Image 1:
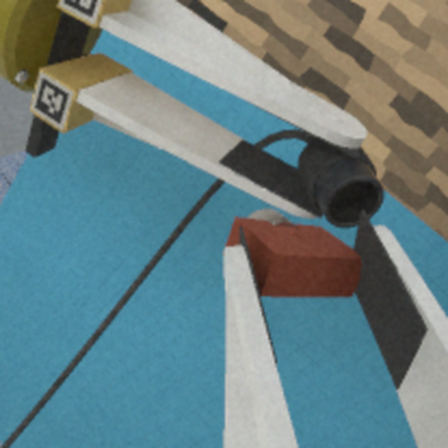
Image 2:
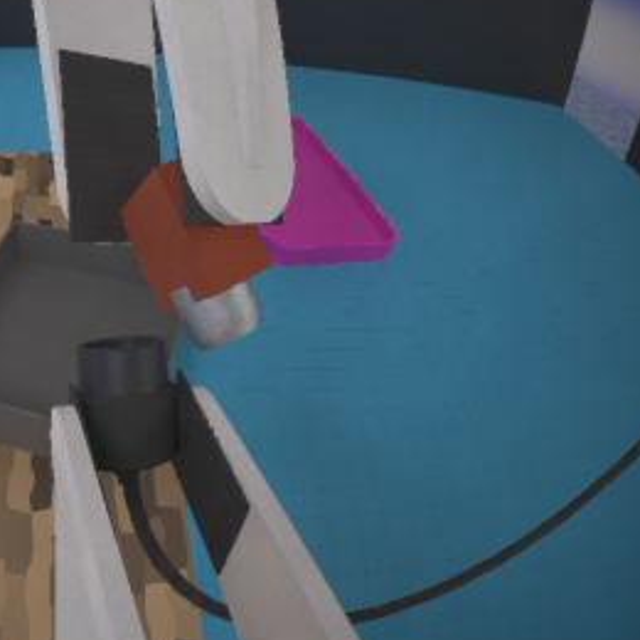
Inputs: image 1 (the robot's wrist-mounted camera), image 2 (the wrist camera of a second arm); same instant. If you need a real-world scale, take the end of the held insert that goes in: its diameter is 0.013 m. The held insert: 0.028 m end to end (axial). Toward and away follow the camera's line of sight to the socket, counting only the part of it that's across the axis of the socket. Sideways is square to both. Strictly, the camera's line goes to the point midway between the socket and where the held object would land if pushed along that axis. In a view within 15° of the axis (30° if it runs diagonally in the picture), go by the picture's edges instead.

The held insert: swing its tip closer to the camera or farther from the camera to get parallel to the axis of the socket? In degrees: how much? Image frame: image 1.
closer, 6°

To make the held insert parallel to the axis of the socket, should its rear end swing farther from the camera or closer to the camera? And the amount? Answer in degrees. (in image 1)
farther, 6°

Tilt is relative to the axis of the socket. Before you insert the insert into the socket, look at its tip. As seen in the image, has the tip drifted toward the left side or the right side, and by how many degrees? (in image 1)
The left side, 19 degrees

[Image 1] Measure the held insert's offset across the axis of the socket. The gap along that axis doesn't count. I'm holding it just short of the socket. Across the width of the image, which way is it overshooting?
To the left.

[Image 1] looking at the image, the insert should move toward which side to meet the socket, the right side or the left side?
the right side
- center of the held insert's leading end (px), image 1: (260, 228)
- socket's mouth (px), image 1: (354, 203)
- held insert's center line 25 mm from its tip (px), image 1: (309, 271)
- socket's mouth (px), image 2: (120, 342)
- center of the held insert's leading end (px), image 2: (231, 336)
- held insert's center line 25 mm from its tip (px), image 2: (168, 200)
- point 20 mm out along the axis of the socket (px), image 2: (112, 241)
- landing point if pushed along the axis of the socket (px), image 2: (232, 348)
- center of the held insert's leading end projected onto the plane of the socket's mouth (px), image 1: (258, 223)

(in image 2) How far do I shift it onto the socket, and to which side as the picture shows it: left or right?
20.2 mm to the left
